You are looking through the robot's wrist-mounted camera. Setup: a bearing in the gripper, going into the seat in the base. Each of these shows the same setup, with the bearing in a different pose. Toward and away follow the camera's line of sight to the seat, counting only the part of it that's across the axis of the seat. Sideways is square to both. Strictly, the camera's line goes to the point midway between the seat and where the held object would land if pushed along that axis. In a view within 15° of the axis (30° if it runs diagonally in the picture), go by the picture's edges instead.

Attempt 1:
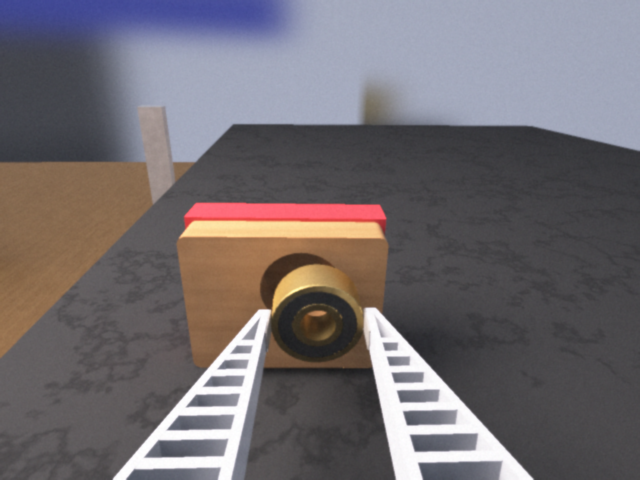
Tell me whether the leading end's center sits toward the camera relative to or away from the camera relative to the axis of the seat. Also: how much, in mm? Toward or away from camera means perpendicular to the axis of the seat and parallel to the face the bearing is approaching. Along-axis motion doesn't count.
1 mm away
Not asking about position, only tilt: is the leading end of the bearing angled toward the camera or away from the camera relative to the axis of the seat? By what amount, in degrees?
0°
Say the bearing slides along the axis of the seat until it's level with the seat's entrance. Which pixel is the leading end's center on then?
(316, 291)

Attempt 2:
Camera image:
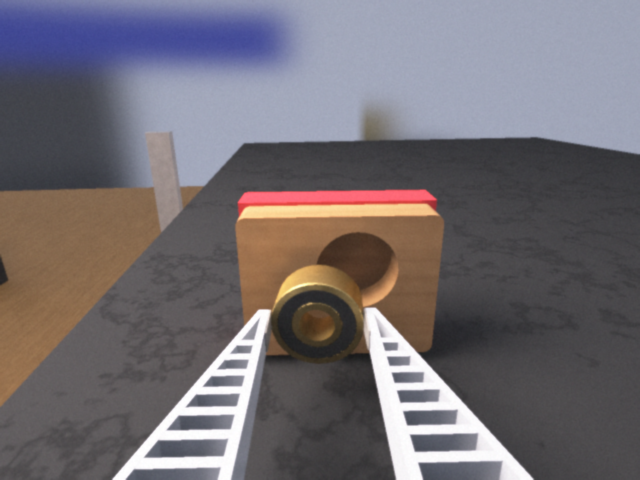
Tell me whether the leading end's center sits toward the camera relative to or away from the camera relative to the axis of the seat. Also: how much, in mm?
8 mm away
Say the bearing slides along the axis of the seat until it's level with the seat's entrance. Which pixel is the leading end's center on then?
(319, 290)

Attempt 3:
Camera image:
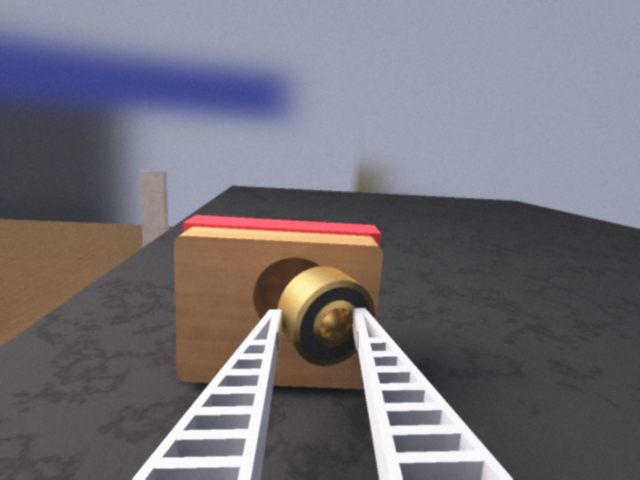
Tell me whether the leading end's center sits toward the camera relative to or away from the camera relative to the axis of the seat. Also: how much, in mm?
1 mm away
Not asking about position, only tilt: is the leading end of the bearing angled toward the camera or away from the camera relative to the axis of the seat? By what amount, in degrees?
2° toward
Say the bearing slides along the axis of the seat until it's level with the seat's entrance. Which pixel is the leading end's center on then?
(317, 300)

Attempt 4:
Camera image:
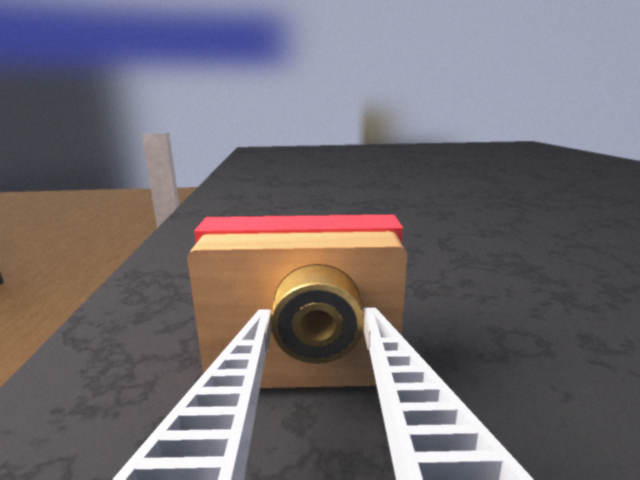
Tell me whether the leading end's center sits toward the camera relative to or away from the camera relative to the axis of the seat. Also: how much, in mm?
0 mm
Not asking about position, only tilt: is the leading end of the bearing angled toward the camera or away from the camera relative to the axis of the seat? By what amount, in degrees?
0°
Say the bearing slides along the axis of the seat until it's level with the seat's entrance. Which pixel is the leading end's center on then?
(317, 303)

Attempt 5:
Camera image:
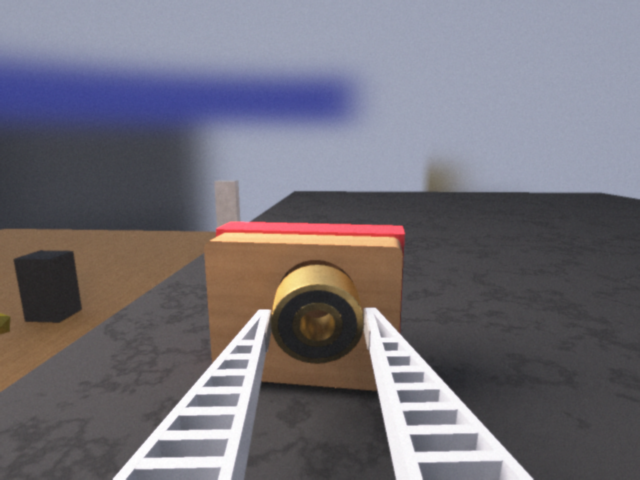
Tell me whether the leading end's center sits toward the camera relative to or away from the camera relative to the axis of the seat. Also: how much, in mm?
2 mm toward
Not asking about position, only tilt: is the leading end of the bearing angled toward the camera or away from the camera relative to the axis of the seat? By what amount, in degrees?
4° toward
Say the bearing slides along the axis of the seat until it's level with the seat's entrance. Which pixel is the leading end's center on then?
(320, 295)

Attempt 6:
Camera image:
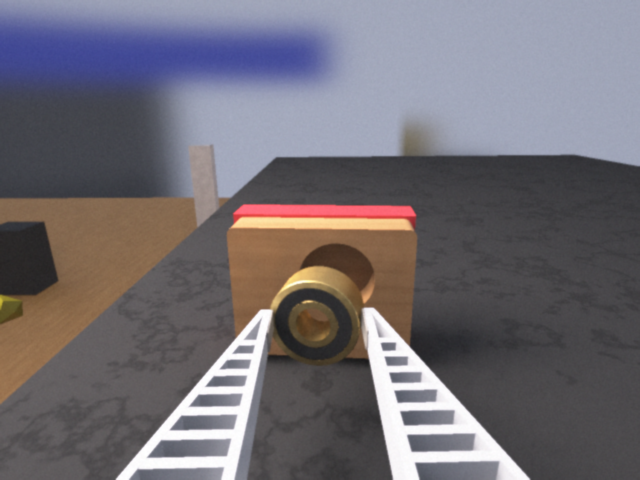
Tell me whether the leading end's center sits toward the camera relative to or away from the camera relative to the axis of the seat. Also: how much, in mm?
2 mm away
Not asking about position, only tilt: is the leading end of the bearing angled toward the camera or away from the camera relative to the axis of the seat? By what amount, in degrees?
2° away
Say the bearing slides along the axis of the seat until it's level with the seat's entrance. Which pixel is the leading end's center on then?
(325, 282)

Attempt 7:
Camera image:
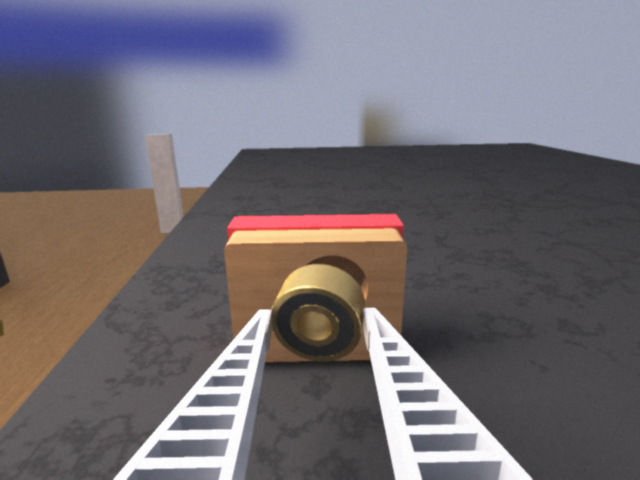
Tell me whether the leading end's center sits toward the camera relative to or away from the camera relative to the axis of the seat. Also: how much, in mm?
11 mm toward
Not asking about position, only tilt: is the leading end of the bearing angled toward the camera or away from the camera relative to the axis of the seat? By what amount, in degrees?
5° toward
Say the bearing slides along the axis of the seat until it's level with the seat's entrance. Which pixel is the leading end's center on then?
(321, 270)

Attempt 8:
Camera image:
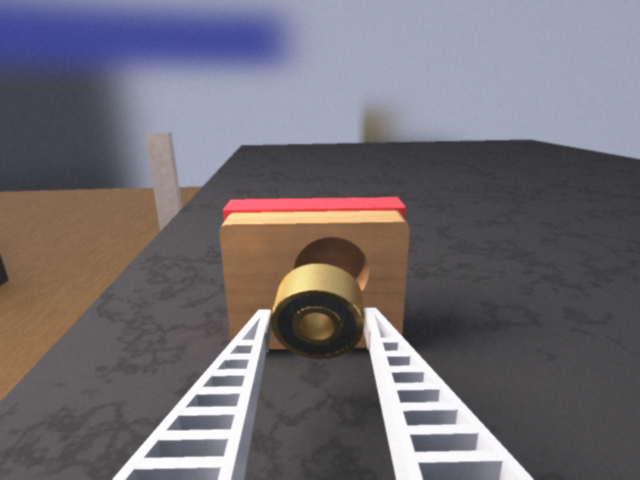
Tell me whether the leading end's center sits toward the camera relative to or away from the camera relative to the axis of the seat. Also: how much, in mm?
1 mm toward
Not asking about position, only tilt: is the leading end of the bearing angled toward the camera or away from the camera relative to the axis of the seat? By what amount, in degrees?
10° toward
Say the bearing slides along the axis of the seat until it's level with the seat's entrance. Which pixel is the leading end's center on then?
(319, 272)
